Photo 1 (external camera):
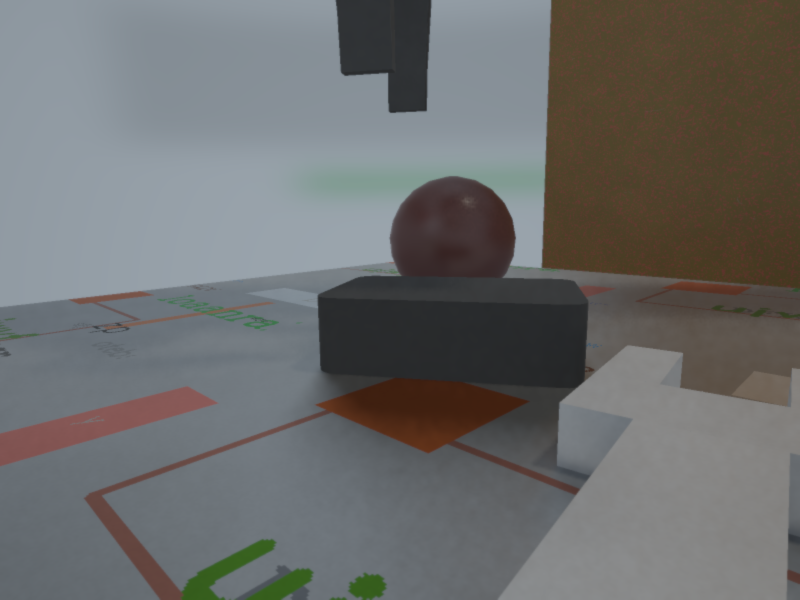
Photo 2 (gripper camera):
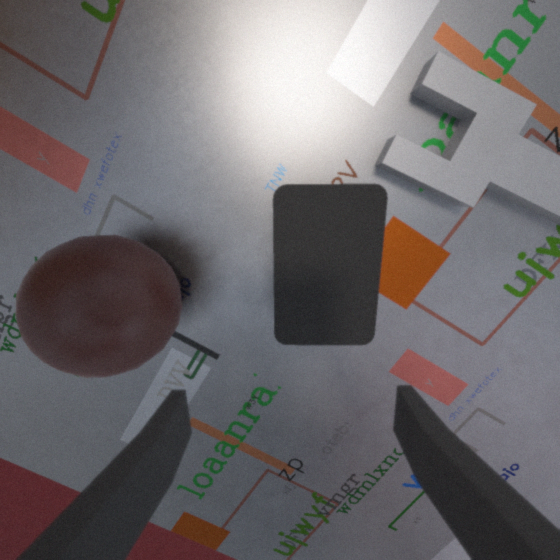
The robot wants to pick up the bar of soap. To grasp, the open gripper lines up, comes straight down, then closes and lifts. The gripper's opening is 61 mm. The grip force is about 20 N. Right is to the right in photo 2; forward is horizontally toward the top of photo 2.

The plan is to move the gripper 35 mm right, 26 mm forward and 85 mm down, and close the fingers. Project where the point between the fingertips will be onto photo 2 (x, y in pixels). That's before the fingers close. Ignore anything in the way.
(352, 261)

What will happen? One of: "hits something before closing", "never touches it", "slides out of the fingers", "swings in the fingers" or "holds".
hits something before closing
